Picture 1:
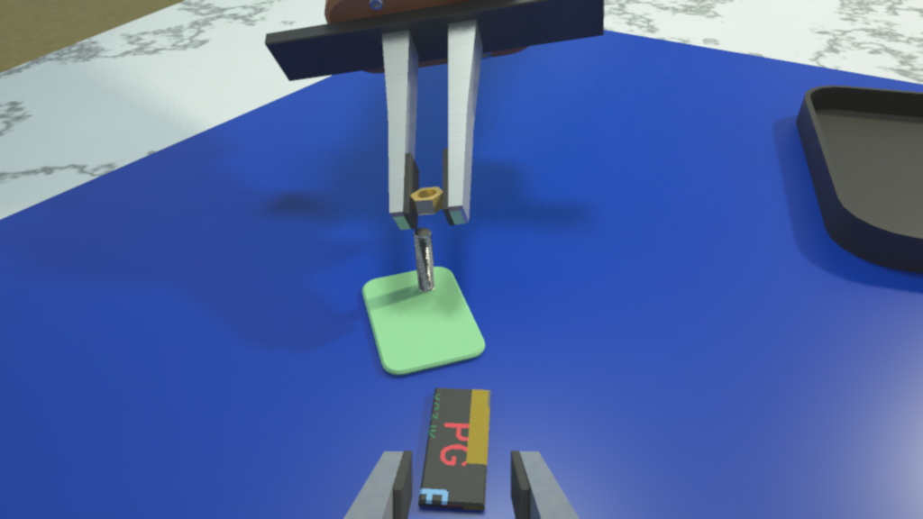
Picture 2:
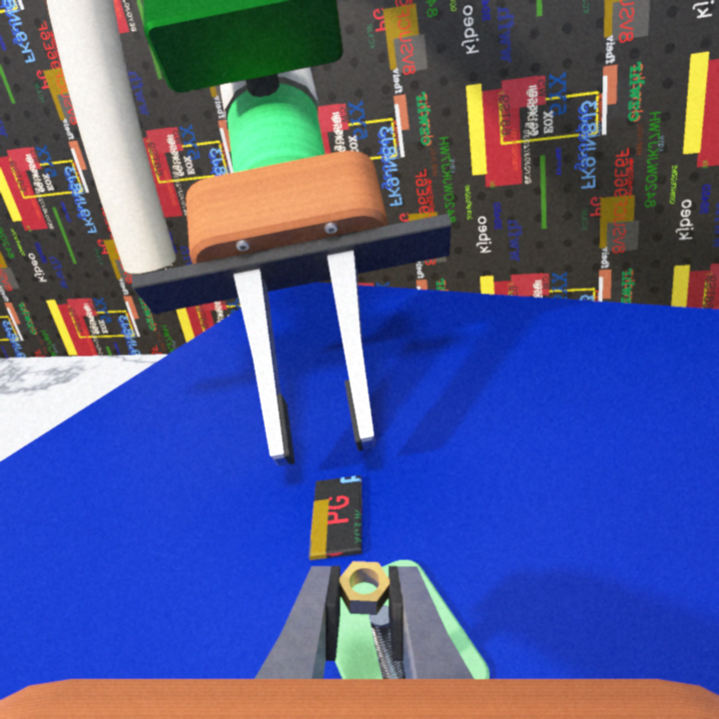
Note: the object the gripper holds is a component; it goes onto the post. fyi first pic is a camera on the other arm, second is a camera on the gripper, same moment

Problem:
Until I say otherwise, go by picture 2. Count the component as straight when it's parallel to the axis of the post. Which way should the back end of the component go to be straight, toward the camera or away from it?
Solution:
Away from the camera, by 8°.
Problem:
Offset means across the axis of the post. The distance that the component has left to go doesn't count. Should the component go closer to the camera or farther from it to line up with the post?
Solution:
Farther
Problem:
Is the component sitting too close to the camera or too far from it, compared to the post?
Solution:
Too close
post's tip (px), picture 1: (422, 232)
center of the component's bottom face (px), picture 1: (429, 208)
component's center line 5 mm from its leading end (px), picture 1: (426, 193)
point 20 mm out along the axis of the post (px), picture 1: (418, 178)
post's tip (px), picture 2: (381, 614)
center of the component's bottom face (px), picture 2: (364, 595)
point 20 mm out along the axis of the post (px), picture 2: (368, 548)
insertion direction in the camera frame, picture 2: [0.15, 0.87, 0.46]
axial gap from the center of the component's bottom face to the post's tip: 8 mm
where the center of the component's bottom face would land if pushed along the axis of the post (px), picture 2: (370, 622)
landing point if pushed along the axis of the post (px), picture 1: (430, 229)
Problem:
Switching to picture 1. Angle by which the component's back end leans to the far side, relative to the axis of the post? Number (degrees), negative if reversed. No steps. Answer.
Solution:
8
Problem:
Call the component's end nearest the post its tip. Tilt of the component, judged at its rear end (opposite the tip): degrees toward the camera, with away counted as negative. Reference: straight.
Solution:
-8°
